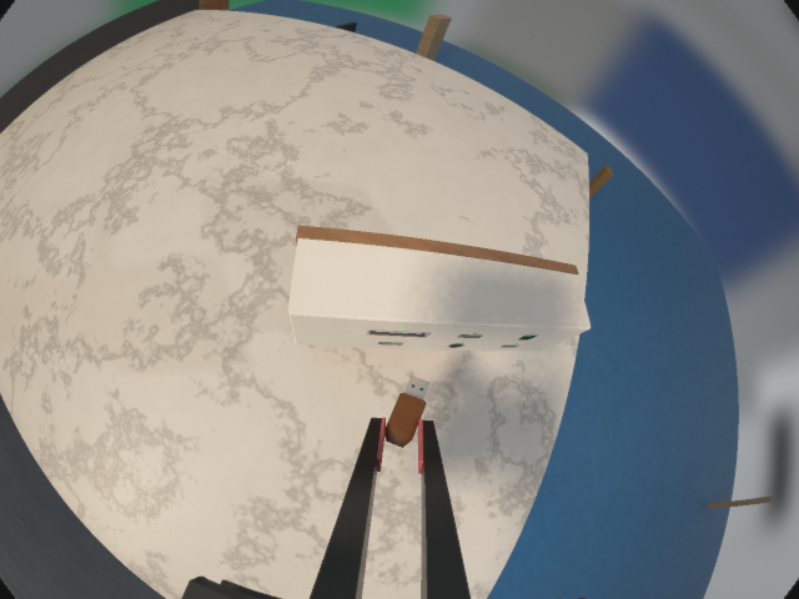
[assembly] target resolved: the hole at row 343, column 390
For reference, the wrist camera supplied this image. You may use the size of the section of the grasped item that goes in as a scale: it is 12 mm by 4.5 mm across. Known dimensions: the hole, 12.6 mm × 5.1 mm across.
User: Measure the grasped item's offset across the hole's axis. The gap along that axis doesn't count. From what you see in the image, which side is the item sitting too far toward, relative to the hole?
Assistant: The right
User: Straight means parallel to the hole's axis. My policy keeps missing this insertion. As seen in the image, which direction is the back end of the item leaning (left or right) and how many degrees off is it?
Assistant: Left, 23.3 degrees
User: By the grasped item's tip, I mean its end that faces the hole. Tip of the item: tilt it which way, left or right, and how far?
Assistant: 23.3° to the left
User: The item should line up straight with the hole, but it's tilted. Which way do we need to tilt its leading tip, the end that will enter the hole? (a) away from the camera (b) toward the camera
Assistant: b
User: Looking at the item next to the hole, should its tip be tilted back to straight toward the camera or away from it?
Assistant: Its tip should be tilted back toward the camera.
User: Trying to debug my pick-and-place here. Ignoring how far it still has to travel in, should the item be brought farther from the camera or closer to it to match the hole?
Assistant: Closer
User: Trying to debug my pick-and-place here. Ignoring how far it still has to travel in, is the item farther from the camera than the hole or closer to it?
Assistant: Farther
